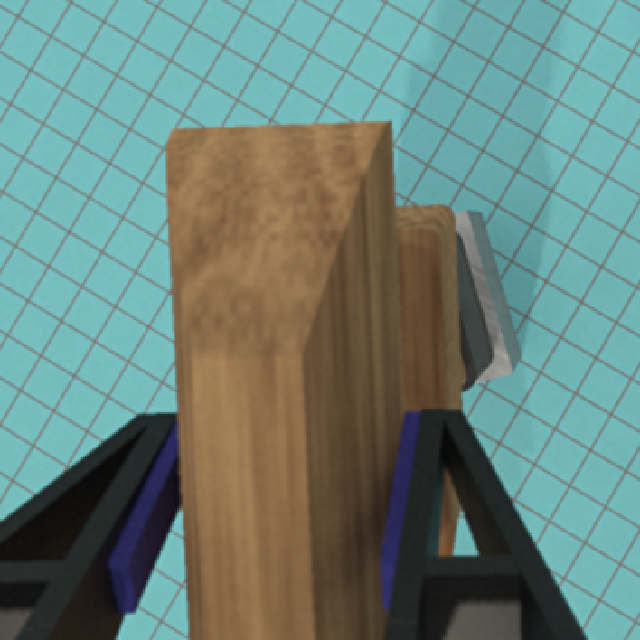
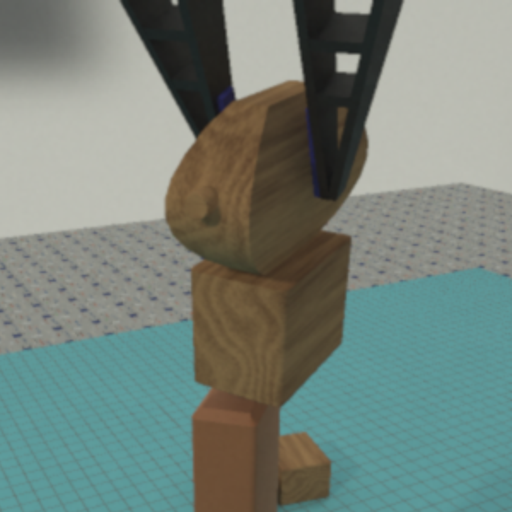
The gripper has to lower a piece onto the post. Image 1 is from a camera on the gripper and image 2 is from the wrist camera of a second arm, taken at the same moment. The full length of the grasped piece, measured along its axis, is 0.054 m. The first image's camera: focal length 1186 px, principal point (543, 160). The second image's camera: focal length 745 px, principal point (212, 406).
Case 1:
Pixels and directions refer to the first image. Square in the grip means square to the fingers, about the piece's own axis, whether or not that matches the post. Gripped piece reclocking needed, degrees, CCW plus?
-2°
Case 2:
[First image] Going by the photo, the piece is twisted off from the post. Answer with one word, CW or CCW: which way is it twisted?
CW
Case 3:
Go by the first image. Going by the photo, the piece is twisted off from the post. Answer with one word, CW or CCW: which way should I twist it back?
CCW
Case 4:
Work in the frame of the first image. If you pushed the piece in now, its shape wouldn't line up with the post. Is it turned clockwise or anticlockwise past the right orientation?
It's turned clockwise past it.
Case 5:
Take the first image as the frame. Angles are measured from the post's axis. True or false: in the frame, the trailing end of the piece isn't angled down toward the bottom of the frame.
False
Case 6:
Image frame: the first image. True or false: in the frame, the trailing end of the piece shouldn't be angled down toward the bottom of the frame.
True
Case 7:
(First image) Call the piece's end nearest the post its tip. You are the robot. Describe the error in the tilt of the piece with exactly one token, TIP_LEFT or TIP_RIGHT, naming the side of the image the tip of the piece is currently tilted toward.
TIP_LEFT
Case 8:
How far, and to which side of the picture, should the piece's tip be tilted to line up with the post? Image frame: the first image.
4° to the right
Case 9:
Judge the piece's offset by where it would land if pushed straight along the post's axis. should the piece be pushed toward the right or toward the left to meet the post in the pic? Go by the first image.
toward the left
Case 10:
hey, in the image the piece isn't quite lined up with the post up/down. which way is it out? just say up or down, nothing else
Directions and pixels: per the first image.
up
